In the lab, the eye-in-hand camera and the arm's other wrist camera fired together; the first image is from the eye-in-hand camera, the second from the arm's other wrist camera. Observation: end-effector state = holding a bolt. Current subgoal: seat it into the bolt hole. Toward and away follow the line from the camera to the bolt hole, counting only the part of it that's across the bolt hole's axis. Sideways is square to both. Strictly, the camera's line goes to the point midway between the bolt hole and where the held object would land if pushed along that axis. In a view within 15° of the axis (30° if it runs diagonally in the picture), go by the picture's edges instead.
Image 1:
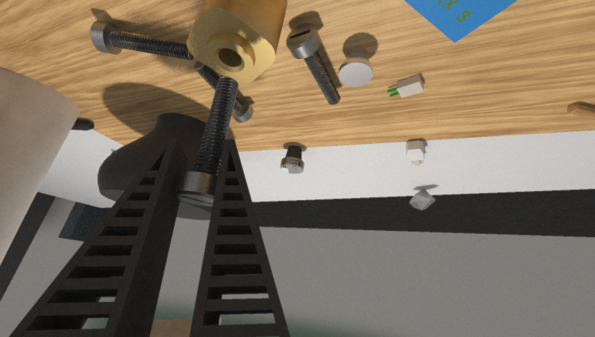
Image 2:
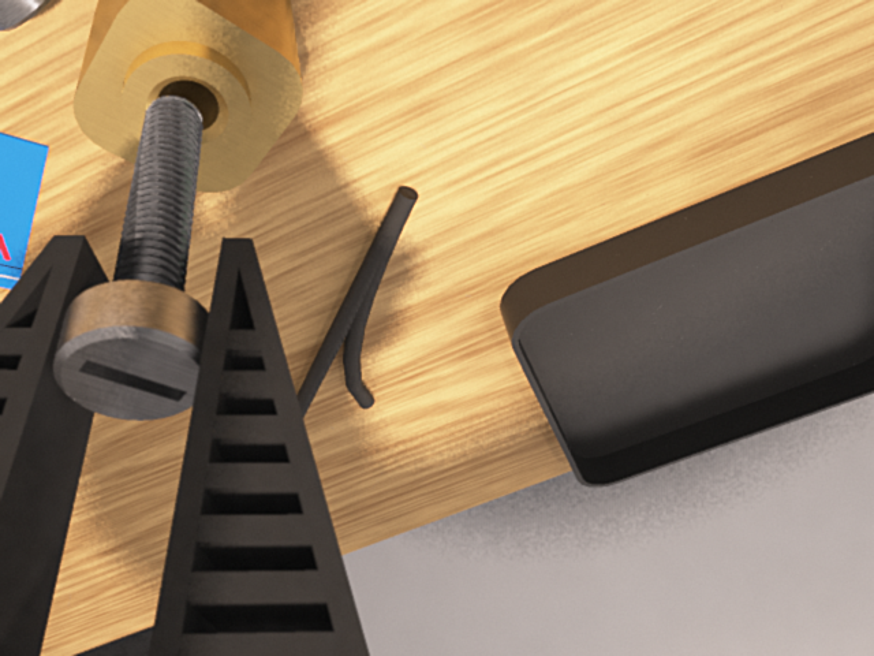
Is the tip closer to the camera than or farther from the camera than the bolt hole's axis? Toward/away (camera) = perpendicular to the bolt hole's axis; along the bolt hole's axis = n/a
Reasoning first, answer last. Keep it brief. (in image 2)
Image 2: tip at (174, 118), bolt hole at (188, 111)
Image 1: tip at (228, 82), bolt hole at (229, 60)
Let g be the gap along the axis, d the offset away from image 2's camera, and s the offset to the right in image 2
s ≈ -2.3 mm
In image 2 it looks 1.5 mm out along the axis: 0.53 g + 0.85 d + 0.01 s = 1.5
In image 1 it looks 9.7 mm out along the axis: 0.75 g - 0.65 d + 0.1 s = 9.7
Solving: g = 9.6 mm, d = -4.2 mm
Answer: closer

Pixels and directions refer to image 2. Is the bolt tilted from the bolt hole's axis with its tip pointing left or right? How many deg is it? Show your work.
Tip at (174, 118)
50 mm back along its center line: (143, 324)
If it were straight, that would be at (159, 323)
The difference has a component of 16.2 px left
At about 7.9 px/mm, that's 16.2 / 7.9 = 2.1 mm
Its back end leans asin(2.1 / 50) = 2° that way, so its tip points right
Answer: 2 degrees right
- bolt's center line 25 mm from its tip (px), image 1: (217, 126)
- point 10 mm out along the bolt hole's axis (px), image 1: (224, 76)
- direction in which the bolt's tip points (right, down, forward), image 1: [0.10, -0.92, 0.39]
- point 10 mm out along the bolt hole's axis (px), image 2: (186, 141)
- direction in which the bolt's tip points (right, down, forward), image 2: [-0.15, -0.74, 0.66]
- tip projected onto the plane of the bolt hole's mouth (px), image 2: (176, 90)
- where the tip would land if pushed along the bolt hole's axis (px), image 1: (233, 68)
